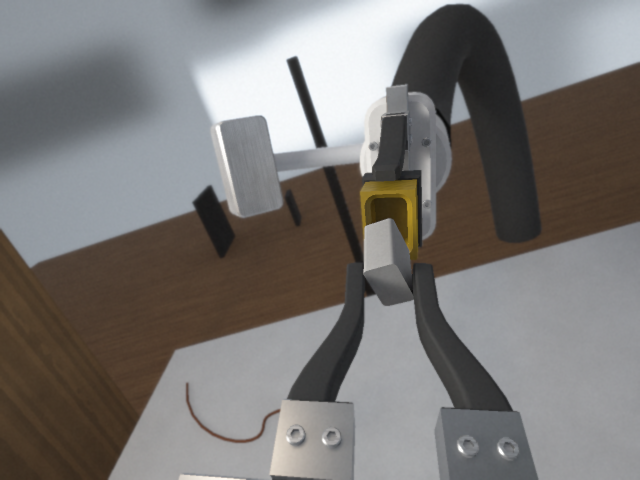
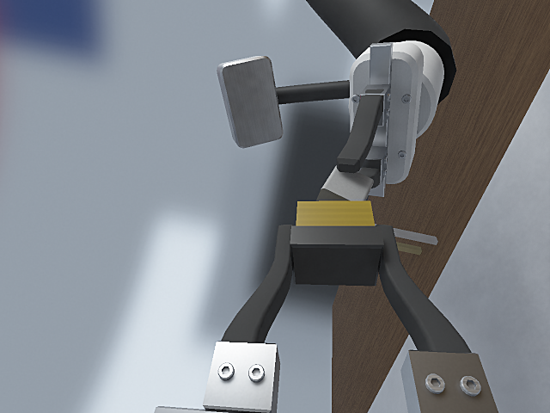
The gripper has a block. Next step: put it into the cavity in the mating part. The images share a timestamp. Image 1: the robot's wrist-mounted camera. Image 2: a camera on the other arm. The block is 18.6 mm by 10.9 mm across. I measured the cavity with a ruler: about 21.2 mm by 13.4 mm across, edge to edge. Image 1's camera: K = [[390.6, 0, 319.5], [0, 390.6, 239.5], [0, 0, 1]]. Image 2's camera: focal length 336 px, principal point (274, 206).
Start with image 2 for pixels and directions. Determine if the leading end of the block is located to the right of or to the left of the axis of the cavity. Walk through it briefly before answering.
Leading end at (337, 206), cavity at (332, 219)
Gap along the axis ≈ 7.9 mm
Pushed straight in, it lands at (338, 219)
Its miss has a component of 5.9 px to the right
Scale that way ≈ 2.52 px/mm
Offset = 5.9 / 2.52 = 2.3 mm
Answer: Right
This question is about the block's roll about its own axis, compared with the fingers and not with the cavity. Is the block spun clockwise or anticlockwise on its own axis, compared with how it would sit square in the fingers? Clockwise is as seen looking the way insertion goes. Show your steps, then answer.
Across its leading end, its midline runs from (317, 196) to (358, 216)
Square in the fingers, that would run from (316, 203) to (360, 209)
So it's rolled about 23° anticlockwise
Answer: Anticlockwise
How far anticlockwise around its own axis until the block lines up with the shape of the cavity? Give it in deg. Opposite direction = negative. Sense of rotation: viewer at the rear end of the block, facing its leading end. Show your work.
Across its leading end, its midline runs from (317, 196) to (358, 216)
Matched to the cavity, that would run from (316, 201) to (359, 210)
So it's rolled about 18° anticlockwise
Answer: -18
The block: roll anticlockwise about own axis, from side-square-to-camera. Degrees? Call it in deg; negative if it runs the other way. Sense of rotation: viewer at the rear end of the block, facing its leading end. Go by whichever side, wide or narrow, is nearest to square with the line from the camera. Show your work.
Across its leading end, its midline runs from (317, 196) to (358, 216)
Square to the camera, that would run from (318, 196) to (358, 216)
So it's rolled about 2° clockwise
Answer: -2
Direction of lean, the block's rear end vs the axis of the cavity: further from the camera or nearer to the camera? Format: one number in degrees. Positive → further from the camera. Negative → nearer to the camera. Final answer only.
8
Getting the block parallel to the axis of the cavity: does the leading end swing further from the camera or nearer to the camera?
Further
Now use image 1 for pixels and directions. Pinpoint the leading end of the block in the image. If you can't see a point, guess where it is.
(387, 240)
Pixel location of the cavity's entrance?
(389, 226)
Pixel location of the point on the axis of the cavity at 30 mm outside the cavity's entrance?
(379, 261)
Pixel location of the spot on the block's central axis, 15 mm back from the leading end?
(388, 271)
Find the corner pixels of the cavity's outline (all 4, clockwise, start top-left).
(369, 199), (406, 198), (408, 252), (372, 252)
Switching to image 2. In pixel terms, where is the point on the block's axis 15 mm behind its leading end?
(347, 187)
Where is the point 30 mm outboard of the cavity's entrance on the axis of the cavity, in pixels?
(330, 174)
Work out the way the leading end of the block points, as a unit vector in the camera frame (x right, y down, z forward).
[-0.43, 0.56, -0.71]
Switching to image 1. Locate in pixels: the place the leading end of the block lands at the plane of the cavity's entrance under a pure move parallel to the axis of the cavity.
(389, 232)
